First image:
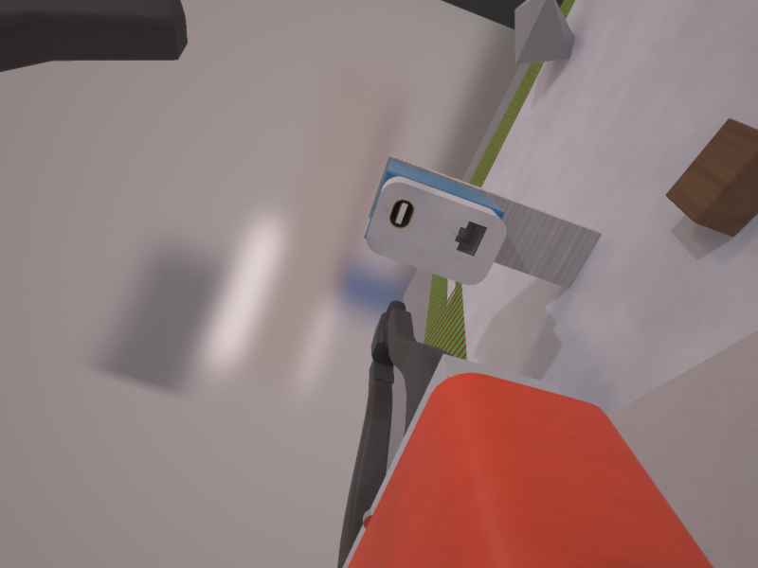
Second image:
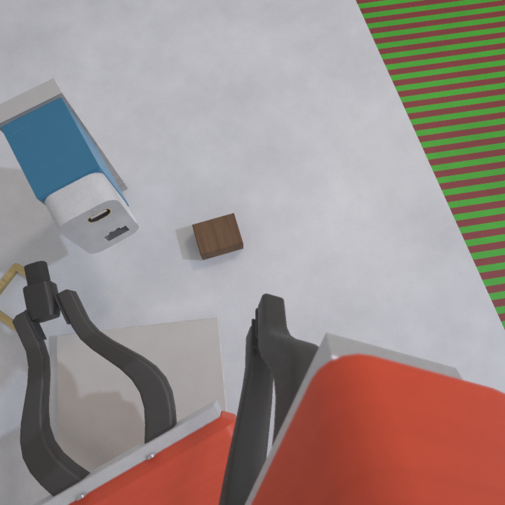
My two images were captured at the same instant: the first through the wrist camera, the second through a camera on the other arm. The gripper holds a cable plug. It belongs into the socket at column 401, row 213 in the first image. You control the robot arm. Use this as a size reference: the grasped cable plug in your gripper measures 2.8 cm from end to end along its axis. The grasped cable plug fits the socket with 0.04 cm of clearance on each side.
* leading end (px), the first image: [396, 309]
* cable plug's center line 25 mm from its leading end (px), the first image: [387, 348]
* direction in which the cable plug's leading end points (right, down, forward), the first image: [0.16, -0.55, 0.82]
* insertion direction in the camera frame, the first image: [0.06, -0.38, 0.92]
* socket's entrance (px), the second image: [99, 215]
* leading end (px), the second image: [35, 264]
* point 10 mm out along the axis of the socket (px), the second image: [108, 232]
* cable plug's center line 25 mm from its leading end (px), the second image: [45, 311]
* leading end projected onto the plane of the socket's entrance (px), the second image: [34, 262]
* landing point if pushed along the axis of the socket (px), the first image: [396, 308]
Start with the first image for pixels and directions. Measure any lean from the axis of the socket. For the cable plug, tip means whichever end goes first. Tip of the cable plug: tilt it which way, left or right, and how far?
6° to the left
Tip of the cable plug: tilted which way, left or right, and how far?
6° to the right
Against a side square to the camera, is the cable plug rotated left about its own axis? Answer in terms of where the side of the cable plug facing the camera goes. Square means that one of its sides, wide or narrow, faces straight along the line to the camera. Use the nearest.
no
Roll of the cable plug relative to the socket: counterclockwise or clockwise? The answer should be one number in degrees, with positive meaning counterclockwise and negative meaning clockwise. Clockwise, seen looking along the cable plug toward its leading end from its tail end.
0
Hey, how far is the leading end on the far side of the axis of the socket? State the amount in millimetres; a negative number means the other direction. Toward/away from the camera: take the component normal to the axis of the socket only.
42.5
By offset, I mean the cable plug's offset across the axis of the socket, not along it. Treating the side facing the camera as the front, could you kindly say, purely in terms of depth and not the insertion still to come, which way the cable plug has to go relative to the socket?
Toward the front
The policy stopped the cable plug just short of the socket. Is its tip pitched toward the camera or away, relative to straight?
Its tip is pitched toward the camera.
